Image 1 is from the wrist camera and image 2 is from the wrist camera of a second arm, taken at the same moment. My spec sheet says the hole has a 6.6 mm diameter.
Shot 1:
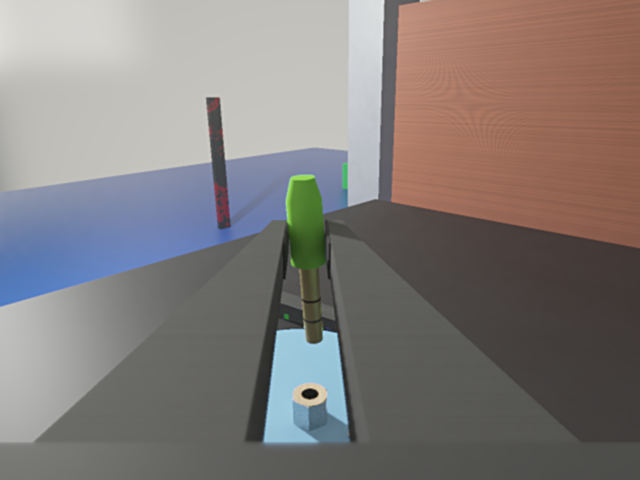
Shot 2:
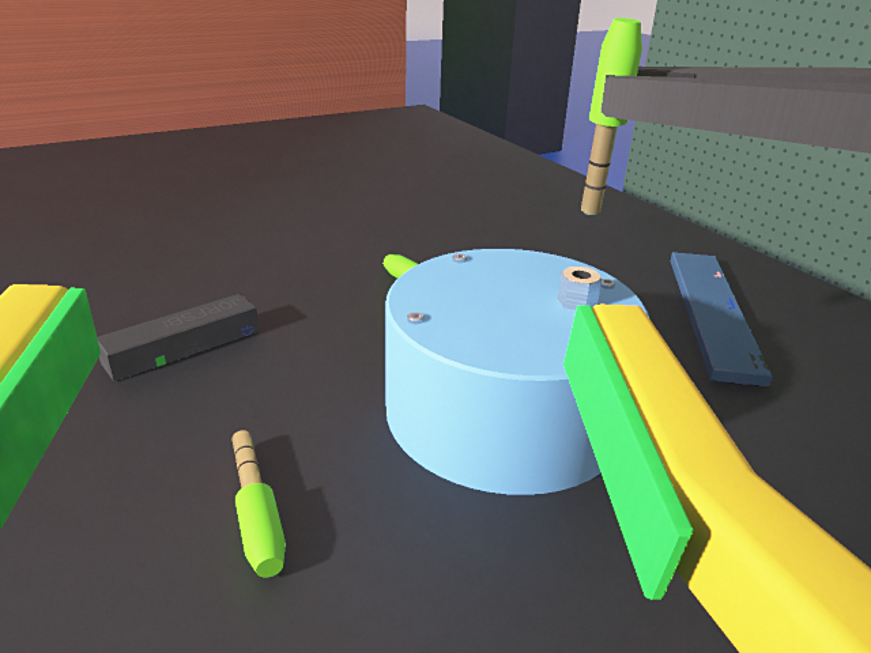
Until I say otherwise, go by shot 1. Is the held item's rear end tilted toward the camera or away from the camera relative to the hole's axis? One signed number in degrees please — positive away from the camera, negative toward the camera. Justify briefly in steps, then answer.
If it were straight, the held item would be seen about 58° from end-on
It's seen about 57° from end-on
Its rear end leans 58 - 57 = 1° toward the camera, so its bottom points away from the camera
Answer: -1
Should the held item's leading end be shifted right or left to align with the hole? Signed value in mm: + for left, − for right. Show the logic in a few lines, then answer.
Bottom at [314, 341], hole at [310, 393]
Gap along the axis ≈ 21.6 mm
Pushed straight in, it lands at [315, 393]
Its miss has a component of 5.6 px right
Scale that way ≈ 2.75 px/mm
Offset = 5.6 / 2.75 = 2.0 mm
Answer: 2.0
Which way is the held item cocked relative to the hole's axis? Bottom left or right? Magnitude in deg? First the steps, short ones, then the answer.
Bottom at [314, 341]
50 mm back along its center line: [304, 202]
If it were straight, that would be at [311, 201]
The difference has a component of 7.2 px left
At about 3.22 px/mm, that's 7.2 / 3.22 = 2.2 mm
Its rear end leans asin(2.2 / 50) = 3° that way, so its bottom points right
Answer: 3 degrees right
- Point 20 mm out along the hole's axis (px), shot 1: [308, 346]
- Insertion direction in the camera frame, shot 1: [0.02, 0.95, 0.32]
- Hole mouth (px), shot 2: [581, 274]
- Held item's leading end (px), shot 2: [590, 212]
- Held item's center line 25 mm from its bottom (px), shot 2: [604, 136]
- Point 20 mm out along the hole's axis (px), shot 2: [590, 219]
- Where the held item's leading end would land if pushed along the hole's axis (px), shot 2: [580, 271]
